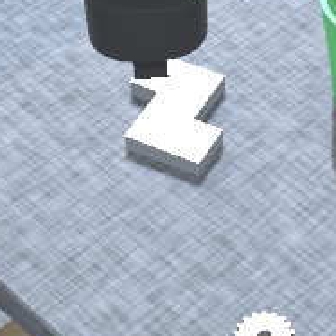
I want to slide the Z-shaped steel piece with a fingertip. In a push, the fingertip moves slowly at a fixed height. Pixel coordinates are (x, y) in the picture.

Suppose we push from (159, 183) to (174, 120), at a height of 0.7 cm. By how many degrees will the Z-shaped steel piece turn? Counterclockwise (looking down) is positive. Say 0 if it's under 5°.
0
